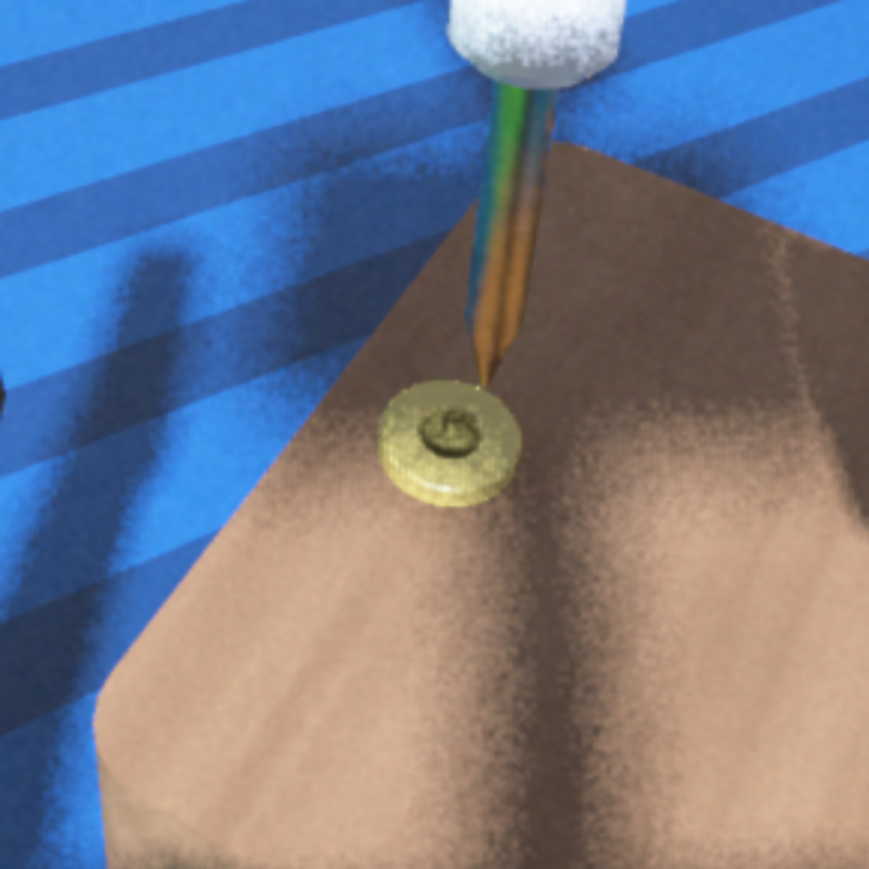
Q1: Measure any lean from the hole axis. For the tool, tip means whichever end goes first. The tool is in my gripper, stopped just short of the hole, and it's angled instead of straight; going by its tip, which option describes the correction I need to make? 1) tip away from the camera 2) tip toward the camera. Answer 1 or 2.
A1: 1
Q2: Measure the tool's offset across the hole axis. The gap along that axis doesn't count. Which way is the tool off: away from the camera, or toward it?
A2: toward
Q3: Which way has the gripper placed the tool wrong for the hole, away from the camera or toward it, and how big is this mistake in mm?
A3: Toward the camera, 2 mm.
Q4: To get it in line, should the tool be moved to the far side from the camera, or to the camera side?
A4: To the far side from the camera, 2 mm.
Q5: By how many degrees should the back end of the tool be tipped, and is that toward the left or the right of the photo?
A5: 3°, toward the right.
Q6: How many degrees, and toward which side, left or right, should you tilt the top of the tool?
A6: 3 degrees, right
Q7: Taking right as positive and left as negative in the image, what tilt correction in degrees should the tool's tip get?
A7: -3°
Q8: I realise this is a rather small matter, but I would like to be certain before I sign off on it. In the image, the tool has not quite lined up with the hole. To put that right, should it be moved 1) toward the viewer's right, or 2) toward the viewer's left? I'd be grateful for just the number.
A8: 2
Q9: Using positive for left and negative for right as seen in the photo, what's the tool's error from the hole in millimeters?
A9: -3 mm
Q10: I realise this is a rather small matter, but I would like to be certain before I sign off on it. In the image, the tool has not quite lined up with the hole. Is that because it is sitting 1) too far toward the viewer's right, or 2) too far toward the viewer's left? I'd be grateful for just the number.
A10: 1
